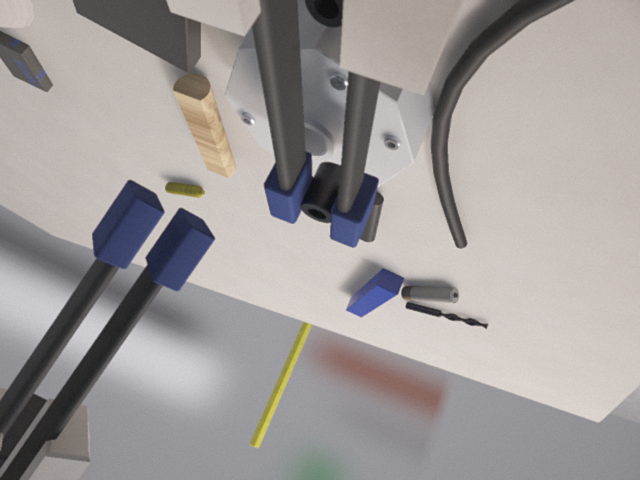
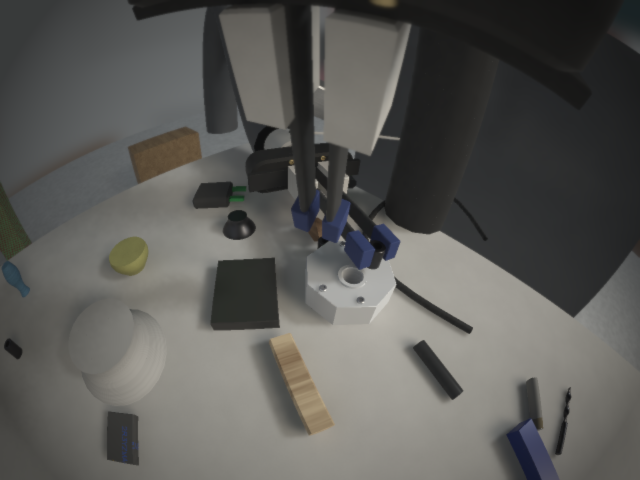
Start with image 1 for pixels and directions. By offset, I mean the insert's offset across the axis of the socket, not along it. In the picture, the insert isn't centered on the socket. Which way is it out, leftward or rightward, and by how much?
Rightward, 14 mm
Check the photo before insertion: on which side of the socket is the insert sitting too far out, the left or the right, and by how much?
The right, 14 mm
